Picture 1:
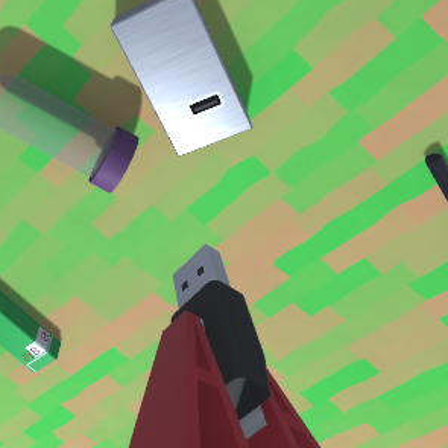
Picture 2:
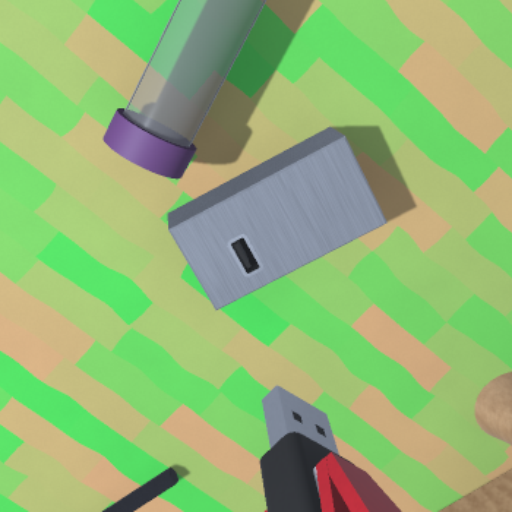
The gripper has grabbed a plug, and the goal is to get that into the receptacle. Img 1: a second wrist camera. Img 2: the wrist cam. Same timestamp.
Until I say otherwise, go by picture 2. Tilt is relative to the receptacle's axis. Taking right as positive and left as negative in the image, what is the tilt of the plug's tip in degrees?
4°

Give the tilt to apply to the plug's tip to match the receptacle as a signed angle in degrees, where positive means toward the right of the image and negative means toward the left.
-4°

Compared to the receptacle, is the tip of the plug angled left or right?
Right.

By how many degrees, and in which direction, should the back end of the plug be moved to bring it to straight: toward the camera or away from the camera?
8°, toward the camera

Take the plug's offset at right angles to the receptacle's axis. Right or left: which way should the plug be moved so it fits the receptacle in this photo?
right

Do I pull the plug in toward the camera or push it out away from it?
Push it out away from the camera, 8 mm.

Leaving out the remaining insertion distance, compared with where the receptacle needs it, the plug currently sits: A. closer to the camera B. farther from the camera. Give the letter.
A

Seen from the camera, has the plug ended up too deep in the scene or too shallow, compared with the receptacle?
Too shallow

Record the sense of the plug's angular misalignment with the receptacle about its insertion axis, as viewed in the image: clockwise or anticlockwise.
anticlockwise

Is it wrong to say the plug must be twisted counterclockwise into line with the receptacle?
Yes

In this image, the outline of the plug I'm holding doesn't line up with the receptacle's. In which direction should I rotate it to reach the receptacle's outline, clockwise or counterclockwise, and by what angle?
Clockwise, 26°.
